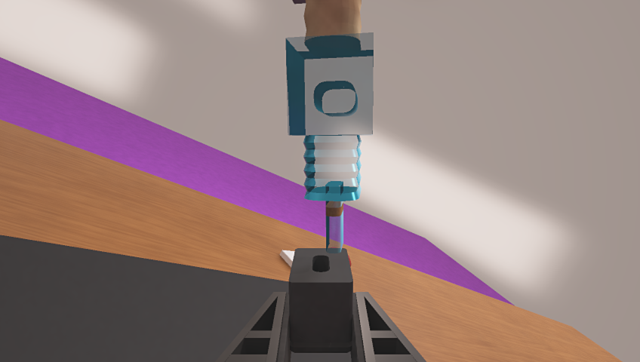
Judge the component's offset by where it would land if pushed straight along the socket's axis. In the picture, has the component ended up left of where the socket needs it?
No

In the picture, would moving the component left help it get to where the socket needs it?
Yes

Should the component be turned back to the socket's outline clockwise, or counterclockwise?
counterclockwise

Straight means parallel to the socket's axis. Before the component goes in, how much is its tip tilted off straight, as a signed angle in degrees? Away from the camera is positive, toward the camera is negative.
-2°

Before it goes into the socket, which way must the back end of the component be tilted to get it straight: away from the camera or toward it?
The back end must be tilted 2° toward the camera.

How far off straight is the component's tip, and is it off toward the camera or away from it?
2°, toward the camera
